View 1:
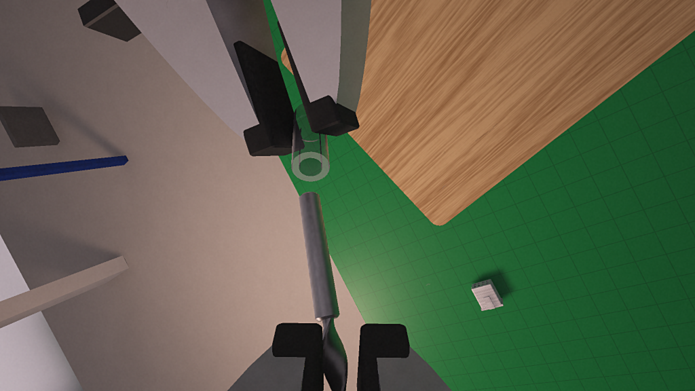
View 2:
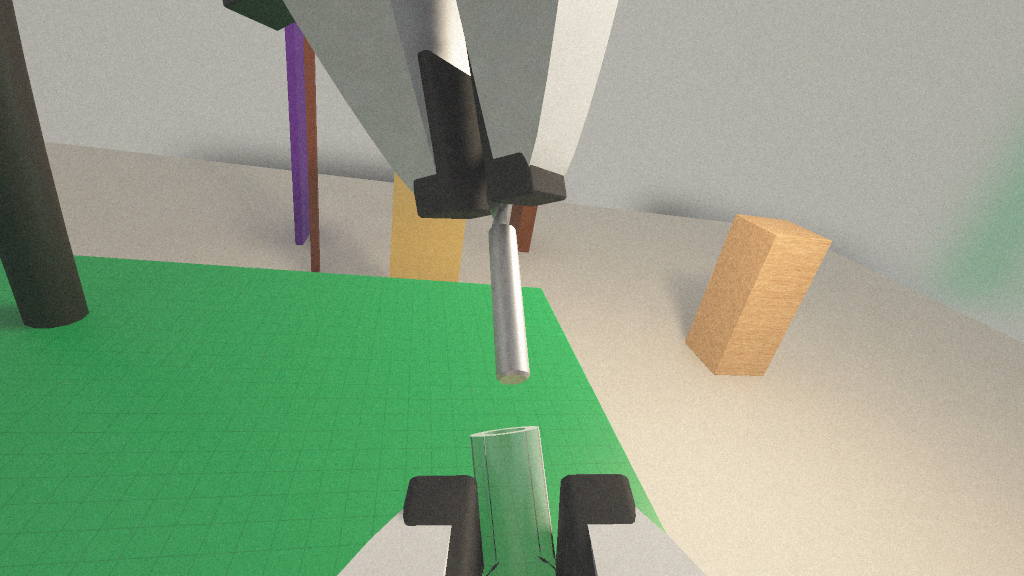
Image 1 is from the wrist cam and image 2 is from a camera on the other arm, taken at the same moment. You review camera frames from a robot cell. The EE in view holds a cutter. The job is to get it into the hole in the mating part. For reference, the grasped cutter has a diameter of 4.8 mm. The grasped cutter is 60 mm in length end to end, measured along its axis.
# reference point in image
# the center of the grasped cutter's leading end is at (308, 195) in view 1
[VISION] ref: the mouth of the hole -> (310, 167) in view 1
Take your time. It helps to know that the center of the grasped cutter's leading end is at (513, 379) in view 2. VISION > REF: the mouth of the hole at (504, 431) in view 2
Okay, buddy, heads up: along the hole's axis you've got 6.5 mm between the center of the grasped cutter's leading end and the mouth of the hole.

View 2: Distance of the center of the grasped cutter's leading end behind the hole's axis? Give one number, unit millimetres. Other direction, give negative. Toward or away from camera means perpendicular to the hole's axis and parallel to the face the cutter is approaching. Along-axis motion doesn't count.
2.4
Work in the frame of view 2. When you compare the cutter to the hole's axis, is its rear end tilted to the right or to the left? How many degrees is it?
right, 3°
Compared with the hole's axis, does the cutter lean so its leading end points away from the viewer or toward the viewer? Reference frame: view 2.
toward
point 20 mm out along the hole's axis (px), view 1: (312, 233)
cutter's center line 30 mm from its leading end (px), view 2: (500, 217)
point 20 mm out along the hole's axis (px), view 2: (488, 284)
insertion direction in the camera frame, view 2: [0.12, 0.97, -0.23]
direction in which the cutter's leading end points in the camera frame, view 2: [0.07, 0.84, -0.53]
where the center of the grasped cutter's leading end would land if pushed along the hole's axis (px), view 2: (518, 427)
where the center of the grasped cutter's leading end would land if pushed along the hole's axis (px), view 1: (308, 177)
